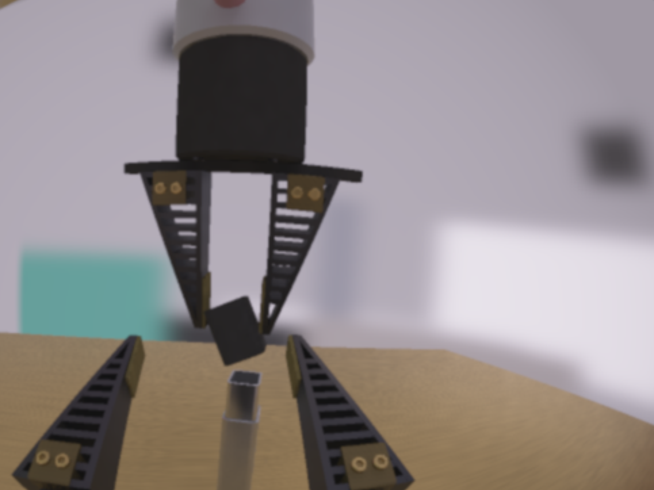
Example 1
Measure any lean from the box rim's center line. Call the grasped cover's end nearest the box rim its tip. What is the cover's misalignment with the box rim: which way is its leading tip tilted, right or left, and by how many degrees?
Right, 26 degrees
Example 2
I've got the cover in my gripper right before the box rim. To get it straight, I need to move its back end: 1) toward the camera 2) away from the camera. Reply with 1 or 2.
1
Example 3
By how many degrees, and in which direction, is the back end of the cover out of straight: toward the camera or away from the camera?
5°, away from the camera
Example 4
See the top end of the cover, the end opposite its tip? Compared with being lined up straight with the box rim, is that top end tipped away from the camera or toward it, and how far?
Away from the camera, 5 degrees.
